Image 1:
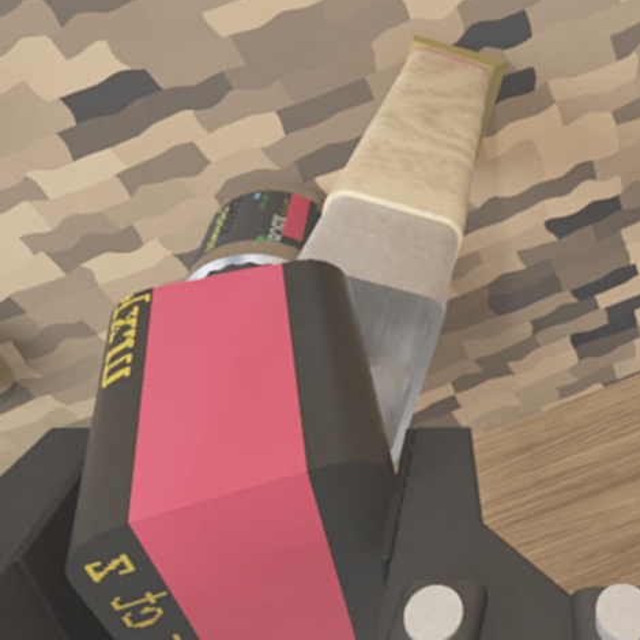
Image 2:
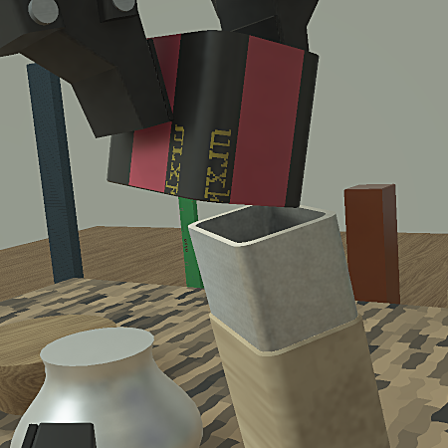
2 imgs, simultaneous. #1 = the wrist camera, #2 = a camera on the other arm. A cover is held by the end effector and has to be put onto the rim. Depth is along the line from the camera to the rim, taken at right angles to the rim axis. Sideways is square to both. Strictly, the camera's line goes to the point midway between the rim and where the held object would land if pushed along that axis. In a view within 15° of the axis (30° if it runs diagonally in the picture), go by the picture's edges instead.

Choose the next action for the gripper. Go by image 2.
Swing the cover's back end 21° left and 6° toward the camera, pivoting on its leading end. Twist it 18° clockwise, as seen from its back end. Move the cover 10.7 mm right. Then guide it straight on.
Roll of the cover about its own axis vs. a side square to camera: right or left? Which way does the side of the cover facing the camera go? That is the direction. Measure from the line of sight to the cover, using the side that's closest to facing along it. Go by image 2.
Right
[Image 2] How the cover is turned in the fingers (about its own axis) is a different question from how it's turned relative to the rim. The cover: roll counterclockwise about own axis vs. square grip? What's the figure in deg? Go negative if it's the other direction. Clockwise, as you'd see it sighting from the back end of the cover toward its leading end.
-1
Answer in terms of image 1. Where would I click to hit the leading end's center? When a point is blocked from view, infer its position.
(262, 386)
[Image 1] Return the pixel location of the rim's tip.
(347, 376)
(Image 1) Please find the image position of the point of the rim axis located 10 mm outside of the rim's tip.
(330, 424)
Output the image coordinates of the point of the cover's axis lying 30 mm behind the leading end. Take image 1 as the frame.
(277, 597)
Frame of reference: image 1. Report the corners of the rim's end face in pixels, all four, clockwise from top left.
(289, 260), (449, 302), (393, 471), (256, 441)
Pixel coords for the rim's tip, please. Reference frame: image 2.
(255, 219)
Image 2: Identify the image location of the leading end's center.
(198, 193)
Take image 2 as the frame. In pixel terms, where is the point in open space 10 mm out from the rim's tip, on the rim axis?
(245, 176)
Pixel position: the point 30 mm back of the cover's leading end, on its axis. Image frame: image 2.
(214, 54)
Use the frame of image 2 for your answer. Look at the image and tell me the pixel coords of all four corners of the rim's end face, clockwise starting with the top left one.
(184, 225), (268, 198), (342, 213), (238, 248)
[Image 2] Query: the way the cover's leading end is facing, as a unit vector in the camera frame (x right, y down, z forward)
[-0.12, 0.99, 0.11]
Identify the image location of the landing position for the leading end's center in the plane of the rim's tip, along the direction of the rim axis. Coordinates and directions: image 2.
(208, 232)
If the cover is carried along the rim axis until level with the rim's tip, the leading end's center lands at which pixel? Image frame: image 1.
(282, 345)
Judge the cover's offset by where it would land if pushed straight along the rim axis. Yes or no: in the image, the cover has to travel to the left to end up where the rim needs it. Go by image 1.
No
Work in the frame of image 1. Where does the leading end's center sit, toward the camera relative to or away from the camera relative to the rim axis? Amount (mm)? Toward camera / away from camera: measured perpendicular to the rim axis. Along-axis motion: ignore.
Toward, 1.7 mm
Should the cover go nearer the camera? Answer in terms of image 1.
No
